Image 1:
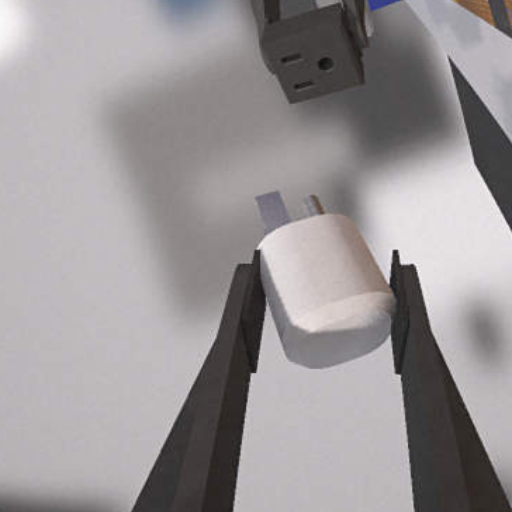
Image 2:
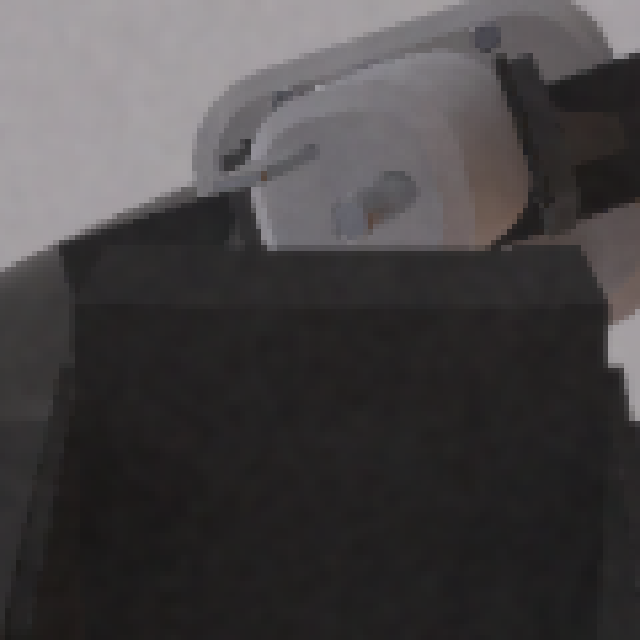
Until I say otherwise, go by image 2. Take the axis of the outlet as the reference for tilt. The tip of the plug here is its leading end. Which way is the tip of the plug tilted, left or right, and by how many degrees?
Left, 20 degrees
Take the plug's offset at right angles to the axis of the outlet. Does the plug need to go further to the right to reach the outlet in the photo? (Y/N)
Y
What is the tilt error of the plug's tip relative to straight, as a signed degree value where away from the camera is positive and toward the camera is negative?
+4°
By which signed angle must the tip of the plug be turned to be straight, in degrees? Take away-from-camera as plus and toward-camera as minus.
-4°
